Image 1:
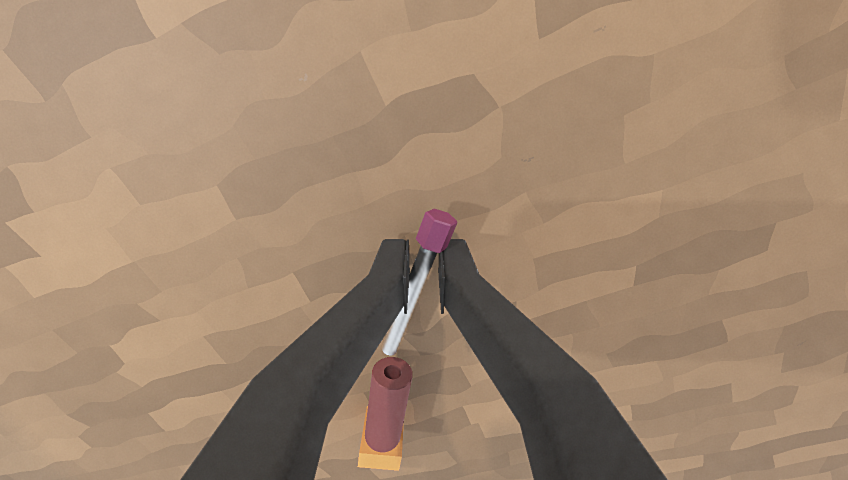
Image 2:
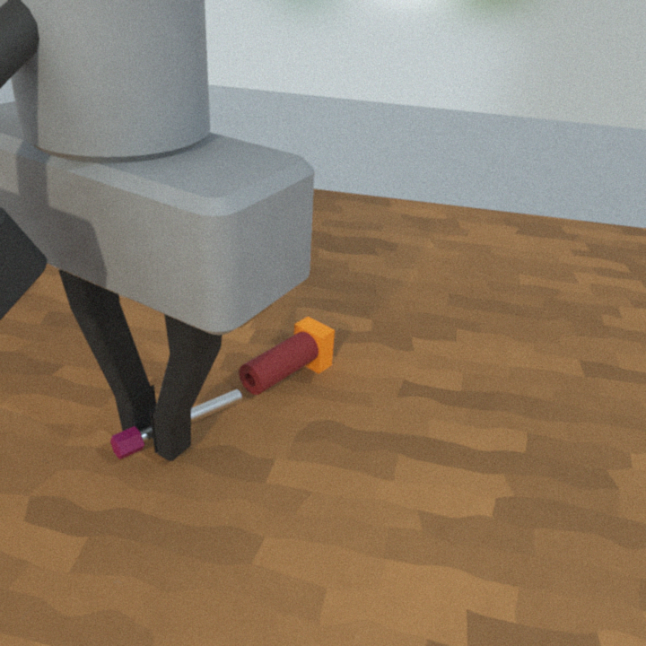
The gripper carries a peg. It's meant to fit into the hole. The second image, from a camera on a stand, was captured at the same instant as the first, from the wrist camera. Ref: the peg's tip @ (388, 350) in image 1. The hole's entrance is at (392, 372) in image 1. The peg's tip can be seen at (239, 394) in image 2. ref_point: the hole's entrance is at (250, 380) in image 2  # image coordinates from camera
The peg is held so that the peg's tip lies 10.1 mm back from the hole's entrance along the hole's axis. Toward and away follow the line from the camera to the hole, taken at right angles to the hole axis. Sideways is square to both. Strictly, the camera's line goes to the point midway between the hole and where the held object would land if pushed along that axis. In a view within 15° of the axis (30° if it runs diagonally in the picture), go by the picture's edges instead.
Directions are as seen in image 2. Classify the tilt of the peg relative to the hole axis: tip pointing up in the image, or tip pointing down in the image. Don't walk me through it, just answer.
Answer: down
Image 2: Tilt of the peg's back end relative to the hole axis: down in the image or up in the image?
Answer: up
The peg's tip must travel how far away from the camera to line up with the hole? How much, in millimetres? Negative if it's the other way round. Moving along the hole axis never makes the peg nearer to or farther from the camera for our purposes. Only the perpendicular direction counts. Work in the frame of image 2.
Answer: 0
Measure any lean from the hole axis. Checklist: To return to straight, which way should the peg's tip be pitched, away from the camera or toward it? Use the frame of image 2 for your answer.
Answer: The tip should be pitched 6° away from the camera.
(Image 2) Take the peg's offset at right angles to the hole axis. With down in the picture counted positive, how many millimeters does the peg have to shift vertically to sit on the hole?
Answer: -4 mm
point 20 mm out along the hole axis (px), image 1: (397, 338)
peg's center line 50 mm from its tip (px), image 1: (426, 255)
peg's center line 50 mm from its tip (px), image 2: (149, 433)
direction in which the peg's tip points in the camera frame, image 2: [0.77, -0.29, 0.57]
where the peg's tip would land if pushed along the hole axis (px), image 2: (254, 386)
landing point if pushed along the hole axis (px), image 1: (386, 366)
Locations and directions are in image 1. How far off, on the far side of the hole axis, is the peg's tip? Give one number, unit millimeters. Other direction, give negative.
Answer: 2
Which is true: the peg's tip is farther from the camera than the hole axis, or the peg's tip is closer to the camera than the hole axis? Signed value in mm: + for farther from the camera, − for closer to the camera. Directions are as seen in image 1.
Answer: 2
